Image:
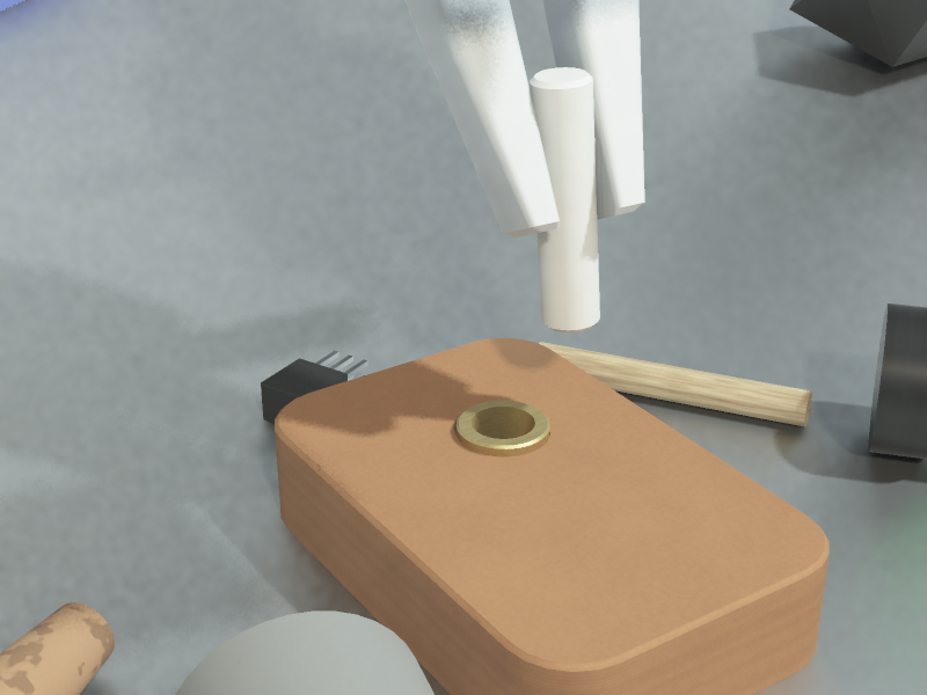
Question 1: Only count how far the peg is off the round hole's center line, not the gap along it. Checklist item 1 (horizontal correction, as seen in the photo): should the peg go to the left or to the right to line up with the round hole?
Left
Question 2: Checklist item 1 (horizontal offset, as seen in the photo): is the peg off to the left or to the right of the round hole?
Right
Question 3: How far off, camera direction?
5.8 mm too far from the camera.
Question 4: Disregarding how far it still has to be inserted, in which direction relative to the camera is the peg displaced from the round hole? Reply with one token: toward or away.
away
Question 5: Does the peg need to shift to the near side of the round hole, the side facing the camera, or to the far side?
near
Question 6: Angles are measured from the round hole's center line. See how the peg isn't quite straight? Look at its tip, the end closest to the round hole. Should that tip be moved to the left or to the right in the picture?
Left
